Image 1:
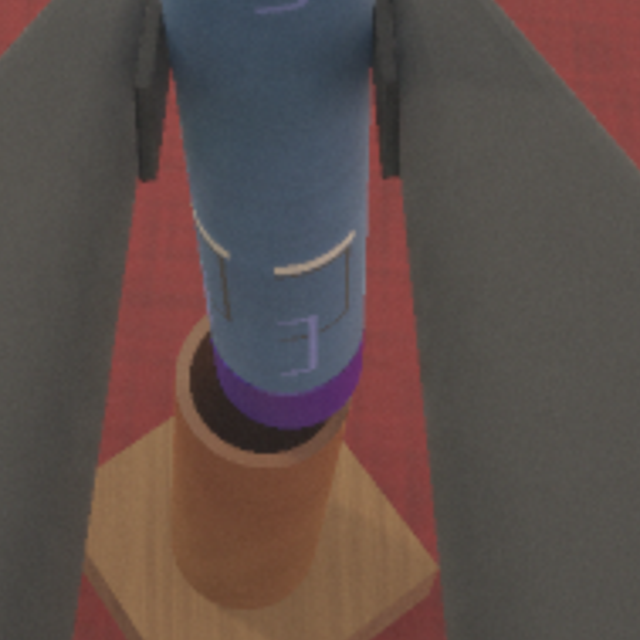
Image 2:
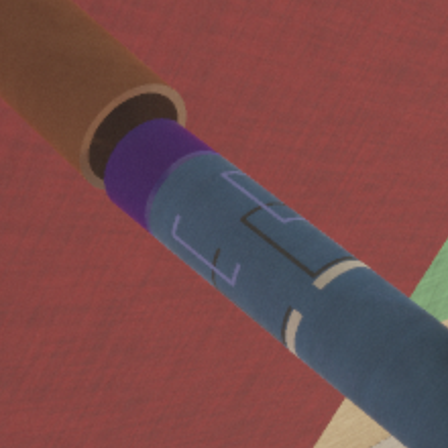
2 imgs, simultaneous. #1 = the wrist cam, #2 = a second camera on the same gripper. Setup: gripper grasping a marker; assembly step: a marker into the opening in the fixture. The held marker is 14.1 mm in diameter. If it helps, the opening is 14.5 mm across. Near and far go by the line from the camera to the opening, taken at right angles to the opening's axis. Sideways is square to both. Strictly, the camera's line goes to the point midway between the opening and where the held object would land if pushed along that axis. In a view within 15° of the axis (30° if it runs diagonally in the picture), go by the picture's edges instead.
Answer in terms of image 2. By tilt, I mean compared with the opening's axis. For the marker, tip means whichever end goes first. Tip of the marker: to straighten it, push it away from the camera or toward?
Toward
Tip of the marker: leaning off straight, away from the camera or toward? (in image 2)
Away
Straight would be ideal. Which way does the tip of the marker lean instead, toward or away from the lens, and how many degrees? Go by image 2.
Away from the lens, 4°
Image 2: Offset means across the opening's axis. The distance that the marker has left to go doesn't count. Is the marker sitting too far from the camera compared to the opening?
Yes
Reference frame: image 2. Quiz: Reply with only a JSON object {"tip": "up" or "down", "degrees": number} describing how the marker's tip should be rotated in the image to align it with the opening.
{"tip": "up", "degrees": 3}
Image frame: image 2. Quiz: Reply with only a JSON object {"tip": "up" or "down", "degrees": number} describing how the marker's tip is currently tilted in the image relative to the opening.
{"tip": "down", "degrees": 3}
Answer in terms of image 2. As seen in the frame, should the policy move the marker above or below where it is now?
Above
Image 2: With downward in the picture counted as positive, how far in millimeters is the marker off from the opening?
+1.4 mm
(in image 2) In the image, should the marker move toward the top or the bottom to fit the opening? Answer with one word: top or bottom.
top
